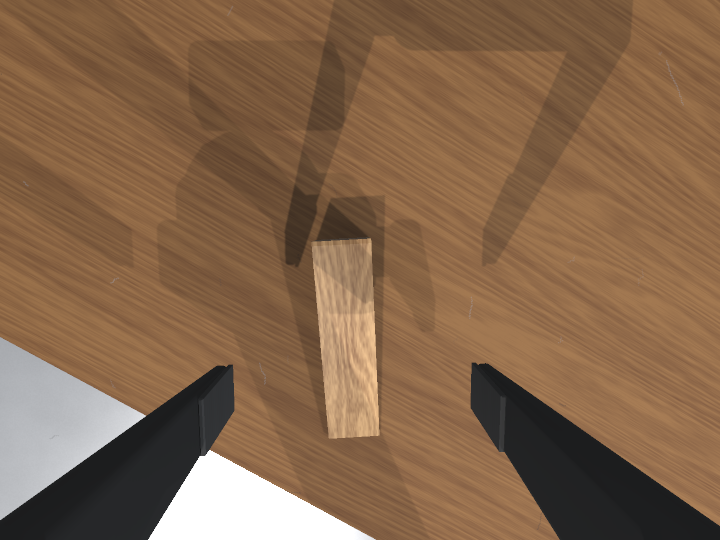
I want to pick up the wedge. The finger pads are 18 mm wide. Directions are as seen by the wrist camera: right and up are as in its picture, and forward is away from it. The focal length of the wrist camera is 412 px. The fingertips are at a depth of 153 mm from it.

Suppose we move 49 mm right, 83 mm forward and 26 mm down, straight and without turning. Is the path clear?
No

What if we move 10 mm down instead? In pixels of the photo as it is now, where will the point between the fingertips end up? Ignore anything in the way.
[353, 412]

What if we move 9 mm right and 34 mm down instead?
[377, 478]
